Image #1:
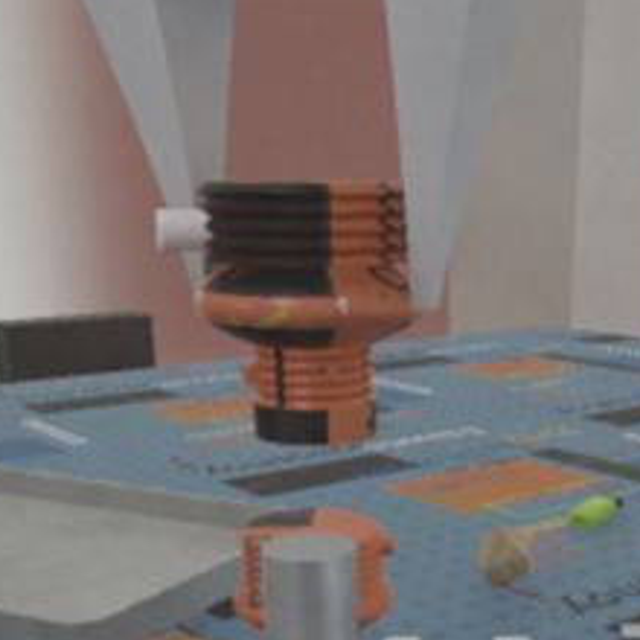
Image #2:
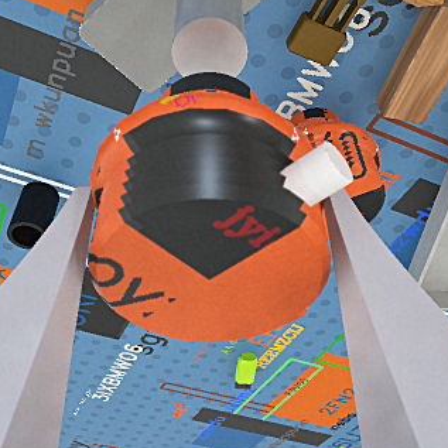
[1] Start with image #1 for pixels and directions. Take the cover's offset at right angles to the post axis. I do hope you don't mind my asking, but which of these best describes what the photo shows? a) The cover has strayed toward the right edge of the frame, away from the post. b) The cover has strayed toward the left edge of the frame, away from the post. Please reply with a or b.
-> a
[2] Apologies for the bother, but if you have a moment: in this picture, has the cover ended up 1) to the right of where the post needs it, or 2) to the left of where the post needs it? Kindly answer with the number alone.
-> 1
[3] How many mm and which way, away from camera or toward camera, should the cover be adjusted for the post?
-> 4.1 mm toward the camera.
